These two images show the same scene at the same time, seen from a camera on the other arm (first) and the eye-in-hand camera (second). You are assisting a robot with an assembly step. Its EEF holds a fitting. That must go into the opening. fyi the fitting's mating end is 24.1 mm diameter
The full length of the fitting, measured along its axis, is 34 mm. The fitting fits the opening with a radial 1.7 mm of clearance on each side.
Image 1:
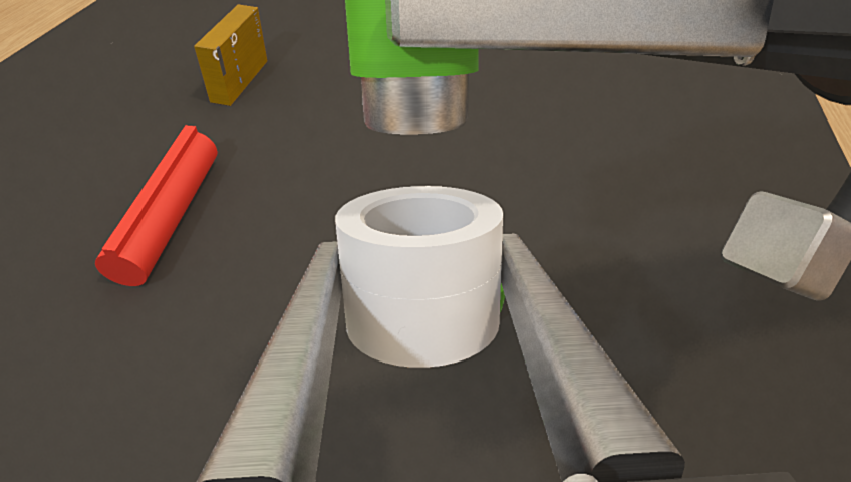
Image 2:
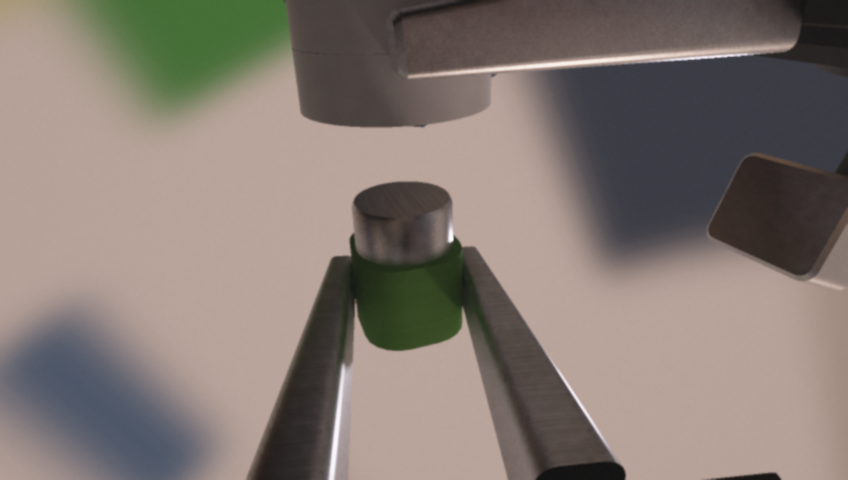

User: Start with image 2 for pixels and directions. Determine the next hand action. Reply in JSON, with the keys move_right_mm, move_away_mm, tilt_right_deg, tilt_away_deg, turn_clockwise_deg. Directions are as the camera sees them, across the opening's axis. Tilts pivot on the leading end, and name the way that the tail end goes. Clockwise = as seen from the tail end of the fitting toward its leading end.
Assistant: {"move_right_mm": 0.0, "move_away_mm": 0.0, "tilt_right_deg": 0, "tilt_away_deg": 0, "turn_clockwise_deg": 0}
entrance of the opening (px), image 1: (419, 212)
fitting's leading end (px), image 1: (416, 122)
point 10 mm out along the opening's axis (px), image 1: (417, 173)
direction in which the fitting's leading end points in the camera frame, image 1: [0.03, 0.92, 0.40]
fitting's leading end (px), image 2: (401, 197)
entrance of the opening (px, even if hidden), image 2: (396, 103)
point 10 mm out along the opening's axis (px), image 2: (398, 147)
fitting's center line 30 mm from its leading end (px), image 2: (408, 304)
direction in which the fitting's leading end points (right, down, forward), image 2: [-0.04, -0.90, -0.44]
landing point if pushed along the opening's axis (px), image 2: (396, 103)
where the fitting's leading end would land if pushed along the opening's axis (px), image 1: (419, 212)
